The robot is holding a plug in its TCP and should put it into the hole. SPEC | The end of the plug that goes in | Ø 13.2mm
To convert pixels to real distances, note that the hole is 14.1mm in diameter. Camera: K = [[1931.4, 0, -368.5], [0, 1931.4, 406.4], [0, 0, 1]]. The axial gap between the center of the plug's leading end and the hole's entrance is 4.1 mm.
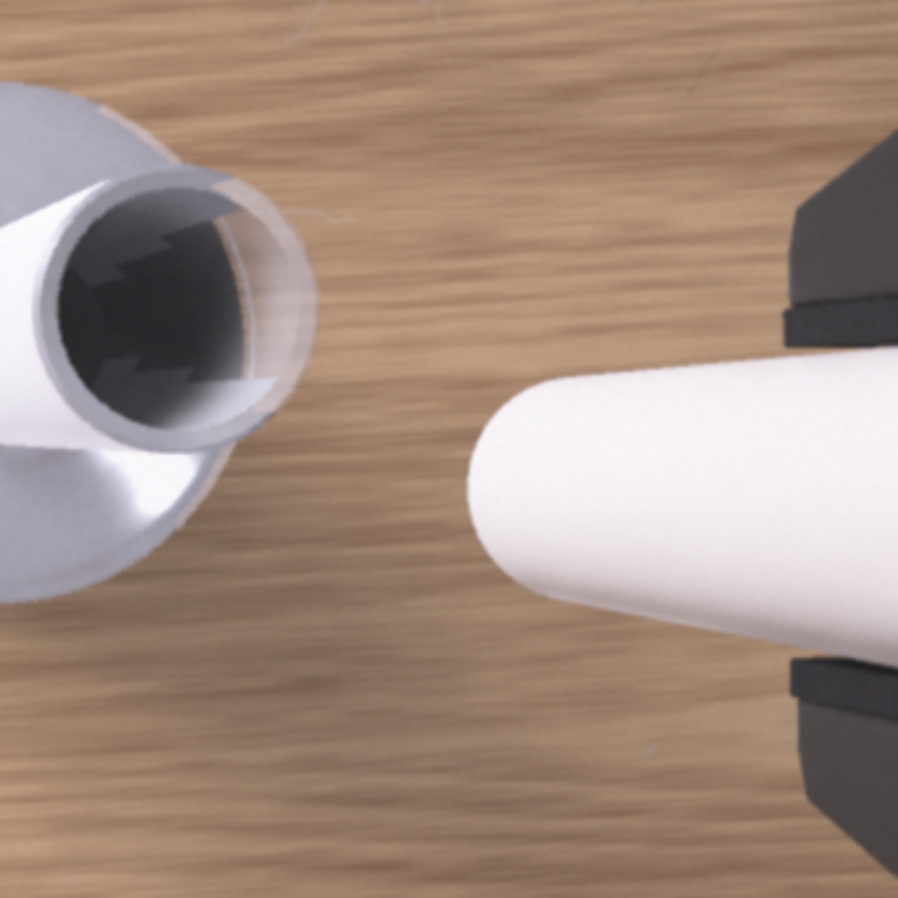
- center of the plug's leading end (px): [578, 489]
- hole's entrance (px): [178, 308]
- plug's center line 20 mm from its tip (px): [809, 501]
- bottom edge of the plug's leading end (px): [582, 600]
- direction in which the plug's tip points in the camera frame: [-0.04, 0.02, 1.00]
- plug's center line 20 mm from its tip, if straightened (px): [803, 505]
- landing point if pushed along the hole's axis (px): [542, 486]
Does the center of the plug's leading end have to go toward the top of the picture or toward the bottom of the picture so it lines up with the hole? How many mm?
up, 11 mm
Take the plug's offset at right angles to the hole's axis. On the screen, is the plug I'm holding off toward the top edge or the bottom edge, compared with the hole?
bottom
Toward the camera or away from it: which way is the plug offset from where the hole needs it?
Away
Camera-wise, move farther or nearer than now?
Nearer
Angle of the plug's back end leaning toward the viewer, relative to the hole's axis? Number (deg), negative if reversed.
-1
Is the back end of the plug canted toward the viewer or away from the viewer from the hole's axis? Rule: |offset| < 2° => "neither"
neither
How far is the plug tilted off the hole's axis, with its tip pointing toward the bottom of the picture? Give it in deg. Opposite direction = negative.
+1
